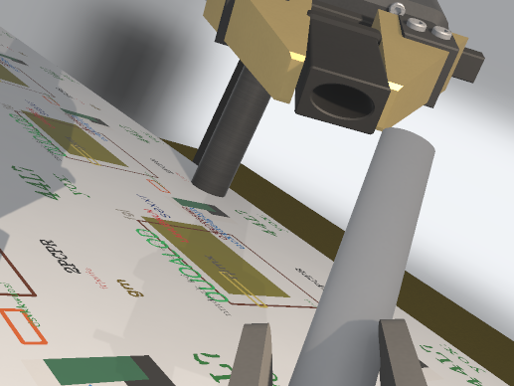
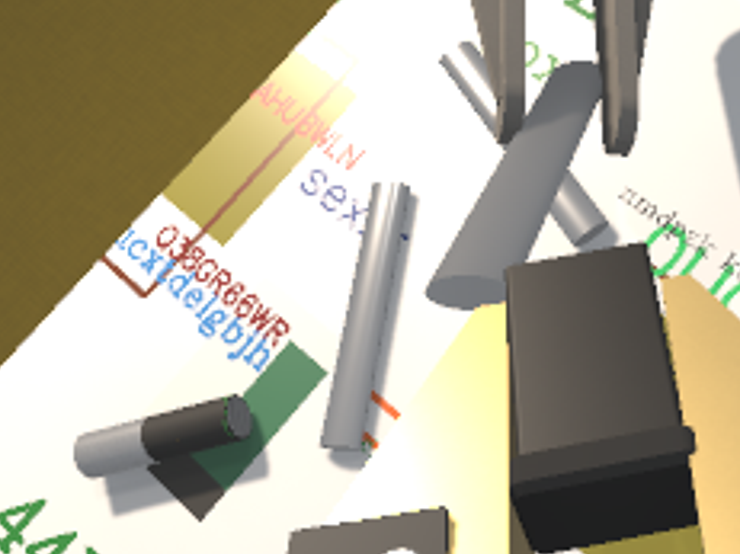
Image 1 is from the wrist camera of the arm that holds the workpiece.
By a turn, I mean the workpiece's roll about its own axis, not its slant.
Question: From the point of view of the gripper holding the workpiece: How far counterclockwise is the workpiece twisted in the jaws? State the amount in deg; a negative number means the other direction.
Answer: -18
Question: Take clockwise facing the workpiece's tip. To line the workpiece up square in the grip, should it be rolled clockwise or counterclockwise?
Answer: clockwise
